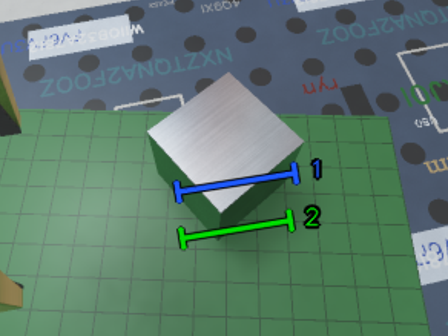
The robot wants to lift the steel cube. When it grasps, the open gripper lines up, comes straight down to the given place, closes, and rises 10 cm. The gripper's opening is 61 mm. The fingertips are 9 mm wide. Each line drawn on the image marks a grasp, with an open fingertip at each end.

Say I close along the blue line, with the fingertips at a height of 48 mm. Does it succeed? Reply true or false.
false
